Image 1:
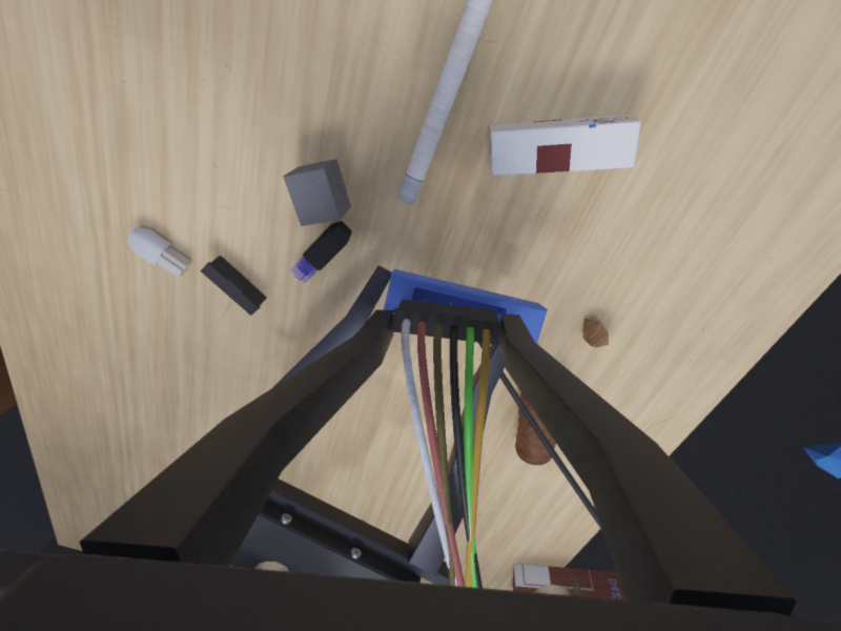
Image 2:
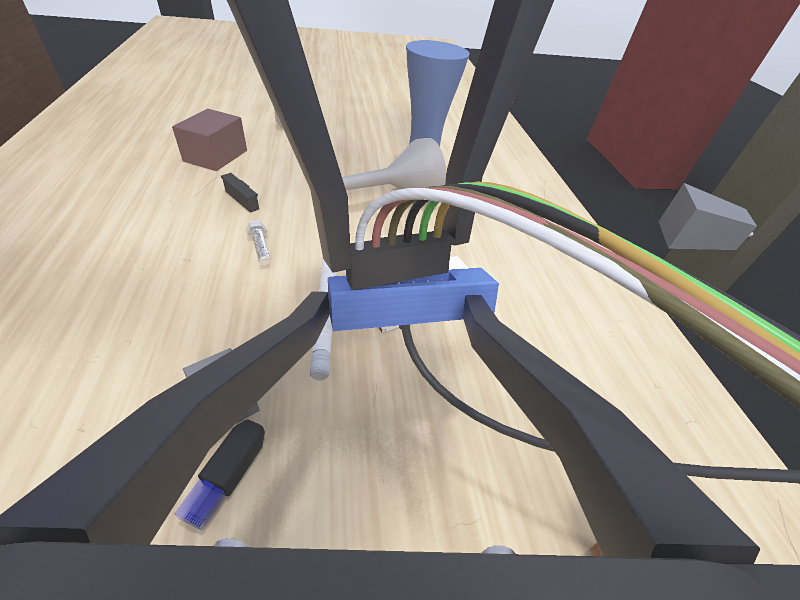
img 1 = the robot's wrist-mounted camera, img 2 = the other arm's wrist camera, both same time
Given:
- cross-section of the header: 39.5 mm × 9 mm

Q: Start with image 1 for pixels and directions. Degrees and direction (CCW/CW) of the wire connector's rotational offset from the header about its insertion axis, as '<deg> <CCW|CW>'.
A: 7 CCW

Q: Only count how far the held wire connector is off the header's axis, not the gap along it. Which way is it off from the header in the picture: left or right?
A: Left

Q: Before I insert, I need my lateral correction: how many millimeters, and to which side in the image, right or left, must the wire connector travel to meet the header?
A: 5 mm, right

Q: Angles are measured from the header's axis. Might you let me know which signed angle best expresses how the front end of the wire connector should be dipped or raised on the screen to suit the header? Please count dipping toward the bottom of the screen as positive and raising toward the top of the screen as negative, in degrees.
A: +8°

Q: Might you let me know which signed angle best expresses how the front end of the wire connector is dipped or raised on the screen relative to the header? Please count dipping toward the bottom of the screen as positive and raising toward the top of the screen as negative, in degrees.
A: -8°

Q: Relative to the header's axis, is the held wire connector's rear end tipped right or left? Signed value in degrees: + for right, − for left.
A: -5

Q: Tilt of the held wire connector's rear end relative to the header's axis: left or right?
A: left

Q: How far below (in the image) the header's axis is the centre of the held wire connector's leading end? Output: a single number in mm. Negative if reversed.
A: 2

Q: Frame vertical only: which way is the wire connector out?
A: Toward the bottom

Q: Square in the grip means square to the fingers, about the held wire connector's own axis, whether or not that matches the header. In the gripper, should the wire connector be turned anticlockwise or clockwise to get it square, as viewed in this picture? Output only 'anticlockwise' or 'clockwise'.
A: anticlockwise

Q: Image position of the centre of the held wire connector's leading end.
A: (447, 314)

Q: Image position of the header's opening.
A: (458, 308)

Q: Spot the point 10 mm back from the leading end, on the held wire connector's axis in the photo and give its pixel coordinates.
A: (446, 323)

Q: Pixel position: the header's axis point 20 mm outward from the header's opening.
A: (462, 318)

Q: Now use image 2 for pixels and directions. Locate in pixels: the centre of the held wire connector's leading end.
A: (398, 275)

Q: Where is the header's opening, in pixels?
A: (406, 278)

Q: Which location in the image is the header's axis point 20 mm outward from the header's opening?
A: (408, 229)

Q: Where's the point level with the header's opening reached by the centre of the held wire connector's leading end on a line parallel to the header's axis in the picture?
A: (398, 282)

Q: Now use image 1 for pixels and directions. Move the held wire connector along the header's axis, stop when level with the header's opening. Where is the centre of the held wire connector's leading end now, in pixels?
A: (447, 313)
